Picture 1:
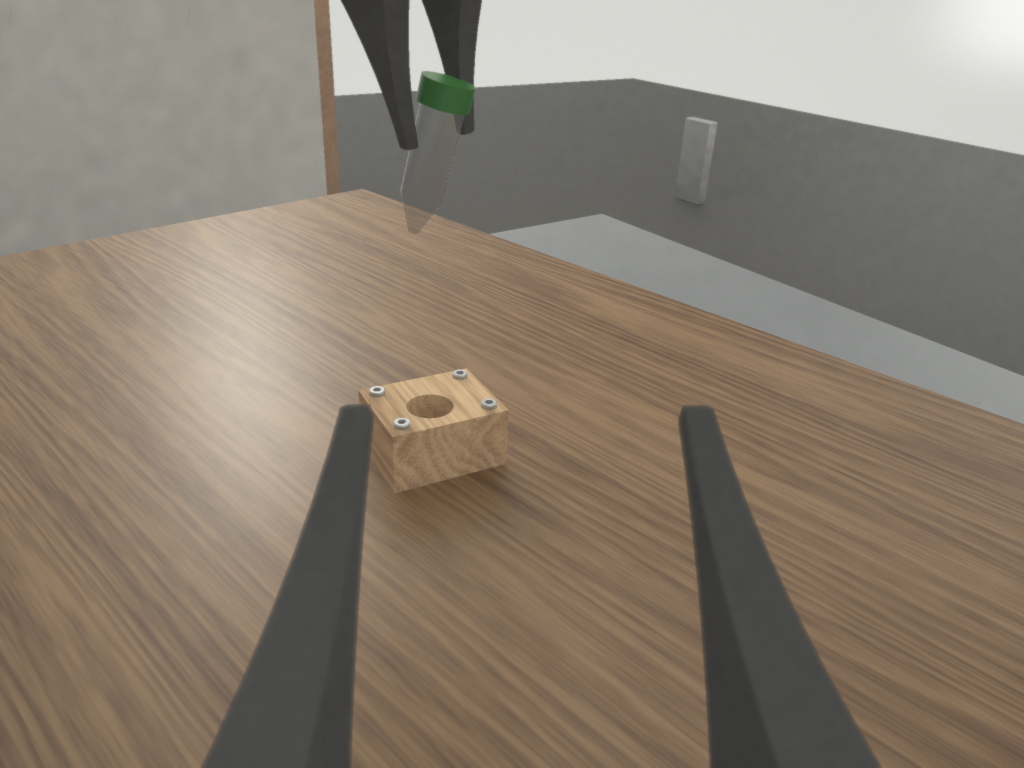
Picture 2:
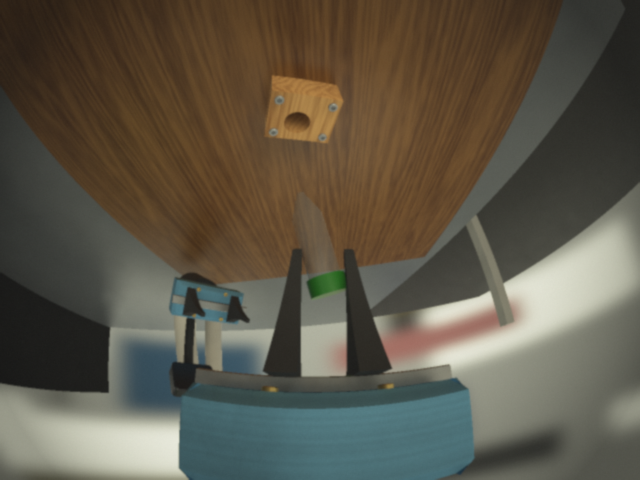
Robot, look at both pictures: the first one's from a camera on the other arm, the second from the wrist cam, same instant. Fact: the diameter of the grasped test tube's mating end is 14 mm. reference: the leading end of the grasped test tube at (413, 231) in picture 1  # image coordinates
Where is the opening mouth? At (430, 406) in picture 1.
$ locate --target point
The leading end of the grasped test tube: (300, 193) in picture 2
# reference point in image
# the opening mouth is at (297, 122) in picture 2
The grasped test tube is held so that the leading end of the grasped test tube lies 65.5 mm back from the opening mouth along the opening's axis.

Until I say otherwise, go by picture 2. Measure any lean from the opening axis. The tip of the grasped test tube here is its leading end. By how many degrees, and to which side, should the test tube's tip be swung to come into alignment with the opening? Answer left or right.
9 degrees, right

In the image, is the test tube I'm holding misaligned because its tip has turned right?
No

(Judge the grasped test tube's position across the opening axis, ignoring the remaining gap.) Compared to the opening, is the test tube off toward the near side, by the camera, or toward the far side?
Toward the near side, 4.7 mm.

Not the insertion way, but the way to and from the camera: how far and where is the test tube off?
4.7 mm too close to the camera

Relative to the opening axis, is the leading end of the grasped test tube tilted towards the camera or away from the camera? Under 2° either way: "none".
towards

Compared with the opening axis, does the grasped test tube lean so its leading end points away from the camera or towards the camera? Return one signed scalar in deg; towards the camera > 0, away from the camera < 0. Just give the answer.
10
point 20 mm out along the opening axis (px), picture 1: (429, 357)
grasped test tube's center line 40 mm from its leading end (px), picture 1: (441, 110)
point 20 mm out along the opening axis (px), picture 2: (299, 141)
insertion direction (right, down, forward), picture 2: [-0.12, -0.88, 0.47]
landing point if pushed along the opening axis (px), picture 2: (292, 117)
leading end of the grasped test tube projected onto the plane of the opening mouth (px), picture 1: (416, 403)

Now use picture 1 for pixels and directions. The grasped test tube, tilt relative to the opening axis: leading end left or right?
left
